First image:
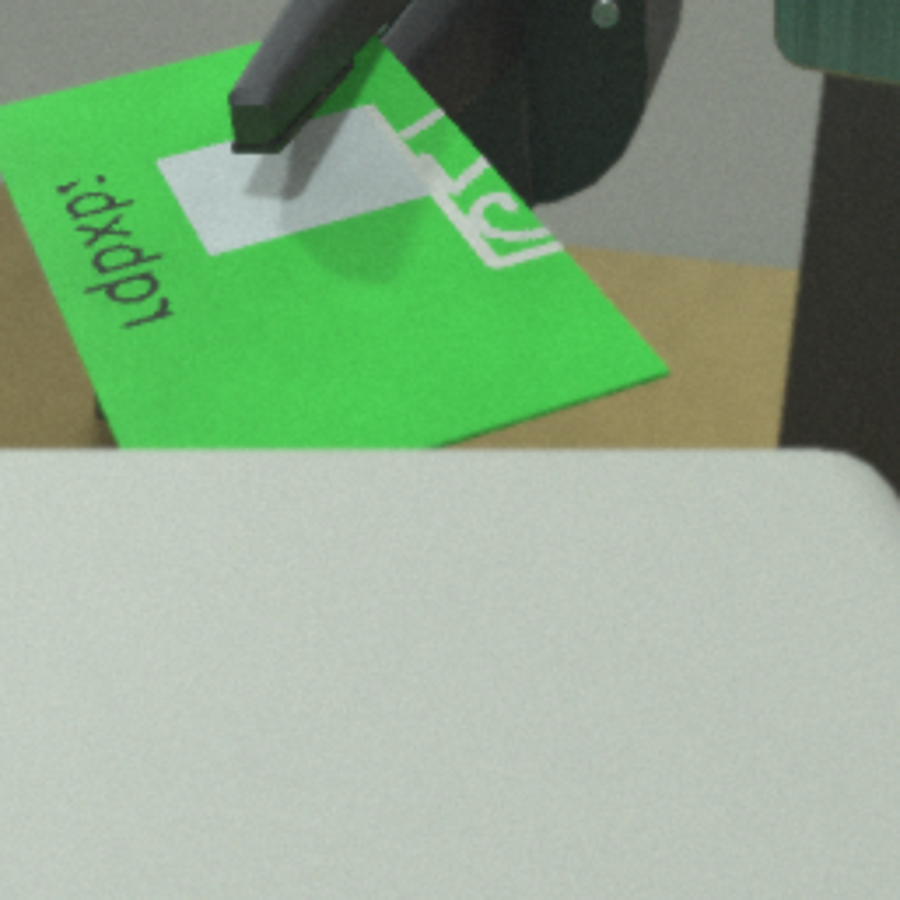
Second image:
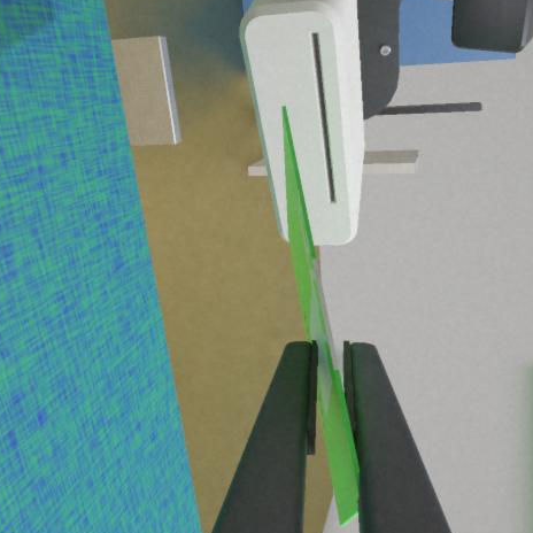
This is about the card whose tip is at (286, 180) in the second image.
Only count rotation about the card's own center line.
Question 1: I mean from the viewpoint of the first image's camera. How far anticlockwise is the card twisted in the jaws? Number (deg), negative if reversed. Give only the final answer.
1
